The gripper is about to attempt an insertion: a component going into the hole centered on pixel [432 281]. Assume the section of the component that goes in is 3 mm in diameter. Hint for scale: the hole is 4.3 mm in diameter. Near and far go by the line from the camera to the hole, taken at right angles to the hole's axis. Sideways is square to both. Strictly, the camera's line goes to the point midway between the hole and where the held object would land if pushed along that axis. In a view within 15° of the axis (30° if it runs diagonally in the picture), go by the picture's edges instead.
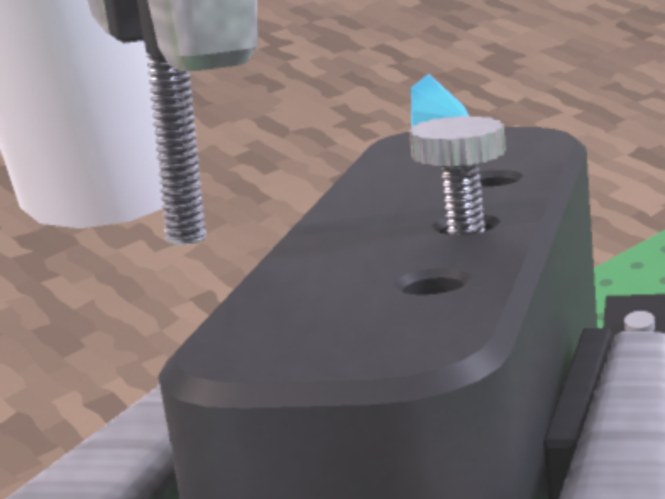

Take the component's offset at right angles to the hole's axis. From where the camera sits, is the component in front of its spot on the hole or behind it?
behind
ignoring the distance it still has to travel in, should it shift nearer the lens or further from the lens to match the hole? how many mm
nearer the lens, 16 mm
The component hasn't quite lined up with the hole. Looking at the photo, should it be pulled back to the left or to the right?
It should be pulled back to the right.
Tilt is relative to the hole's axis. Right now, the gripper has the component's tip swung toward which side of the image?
Left
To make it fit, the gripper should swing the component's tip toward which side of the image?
Right
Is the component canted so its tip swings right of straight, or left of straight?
Left
